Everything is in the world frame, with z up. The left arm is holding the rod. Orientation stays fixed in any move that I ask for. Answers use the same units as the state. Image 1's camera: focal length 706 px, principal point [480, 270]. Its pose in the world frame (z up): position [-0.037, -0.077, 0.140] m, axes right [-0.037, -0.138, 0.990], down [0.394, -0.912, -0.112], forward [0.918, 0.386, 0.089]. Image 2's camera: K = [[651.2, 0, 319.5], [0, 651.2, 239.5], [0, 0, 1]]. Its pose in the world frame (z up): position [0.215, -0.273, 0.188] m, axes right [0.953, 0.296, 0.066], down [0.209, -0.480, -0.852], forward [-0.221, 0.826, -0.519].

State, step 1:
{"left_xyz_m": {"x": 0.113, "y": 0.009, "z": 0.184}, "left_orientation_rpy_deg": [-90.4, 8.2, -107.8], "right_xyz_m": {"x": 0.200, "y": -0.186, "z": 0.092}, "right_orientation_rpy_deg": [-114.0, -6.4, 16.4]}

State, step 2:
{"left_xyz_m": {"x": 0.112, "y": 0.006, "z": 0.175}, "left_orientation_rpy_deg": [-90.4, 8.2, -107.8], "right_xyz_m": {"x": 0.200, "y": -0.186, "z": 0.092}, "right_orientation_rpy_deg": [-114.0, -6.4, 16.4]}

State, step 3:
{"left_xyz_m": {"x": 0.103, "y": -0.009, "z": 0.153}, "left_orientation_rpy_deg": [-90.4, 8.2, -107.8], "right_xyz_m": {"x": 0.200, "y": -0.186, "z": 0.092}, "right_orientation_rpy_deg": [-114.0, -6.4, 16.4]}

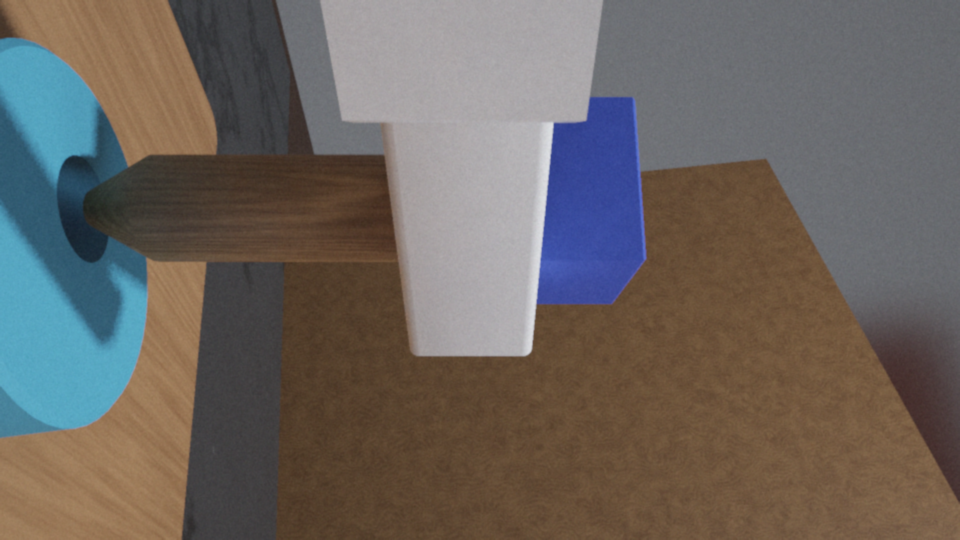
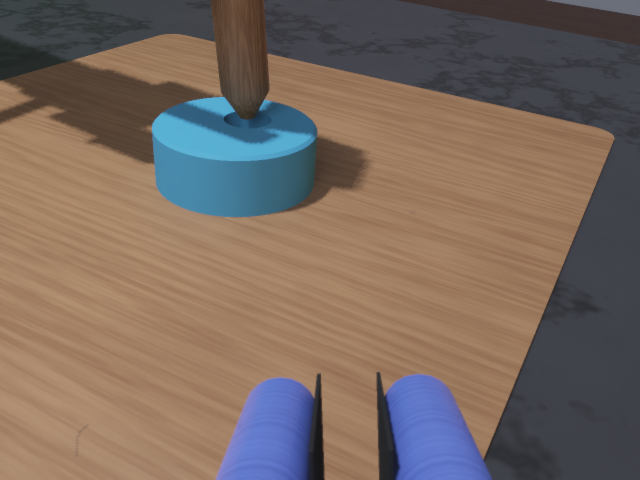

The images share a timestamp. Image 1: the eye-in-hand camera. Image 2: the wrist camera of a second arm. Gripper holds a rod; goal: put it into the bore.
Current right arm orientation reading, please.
[-114.0, -6.4, 16.4]
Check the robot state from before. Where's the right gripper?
{"x": 0.200, "y": -0.186, "z": 0.092}
